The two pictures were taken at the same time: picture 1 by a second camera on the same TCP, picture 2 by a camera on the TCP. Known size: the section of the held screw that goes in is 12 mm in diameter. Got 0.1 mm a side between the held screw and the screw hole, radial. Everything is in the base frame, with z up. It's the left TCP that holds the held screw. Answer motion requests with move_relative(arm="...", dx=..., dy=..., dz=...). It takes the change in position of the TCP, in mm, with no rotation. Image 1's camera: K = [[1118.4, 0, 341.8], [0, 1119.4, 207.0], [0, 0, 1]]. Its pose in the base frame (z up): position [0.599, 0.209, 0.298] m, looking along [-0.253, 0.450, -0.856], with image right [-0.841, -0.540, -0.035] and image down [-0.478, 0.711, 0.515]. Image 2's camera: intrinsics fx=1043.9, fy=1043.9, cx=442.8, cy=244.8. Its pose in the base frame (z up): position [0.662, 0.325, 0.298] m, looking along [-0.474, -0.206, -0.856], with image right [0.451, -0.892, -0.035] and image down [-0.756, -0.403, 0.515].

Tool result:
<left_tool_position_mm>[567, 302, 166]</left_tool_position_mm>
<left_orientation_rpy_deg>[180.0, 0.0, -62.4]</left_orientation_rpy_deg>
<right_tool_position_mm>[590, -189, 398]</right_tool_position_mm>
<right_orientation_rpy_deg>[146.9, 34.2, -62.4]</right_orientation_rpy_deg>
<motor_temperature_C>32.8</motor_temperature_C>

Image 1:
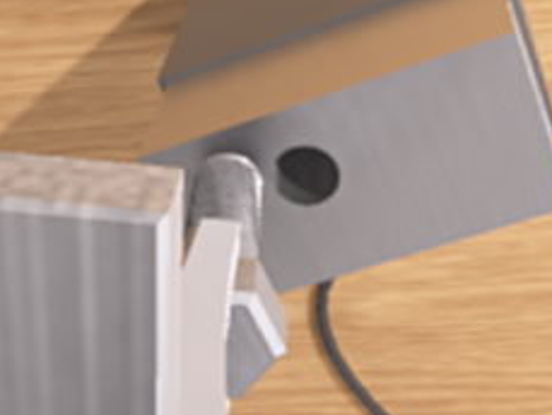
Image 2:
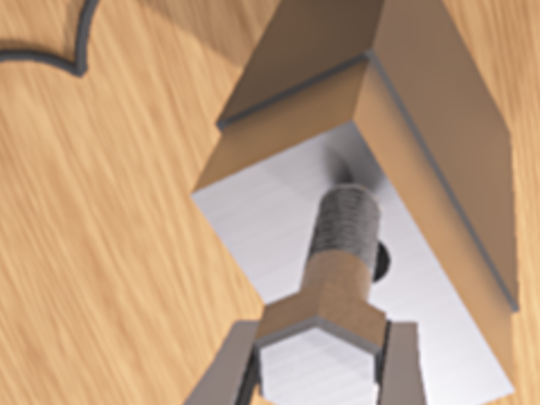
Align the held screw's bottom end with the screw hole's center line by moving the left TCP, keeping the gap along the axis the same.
move_relative(arm="left", dx=-11, dy=-7, dz=0)

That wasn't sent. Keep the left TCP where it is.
move_relative(arm="left", dx=0, dy=0, dz=0)
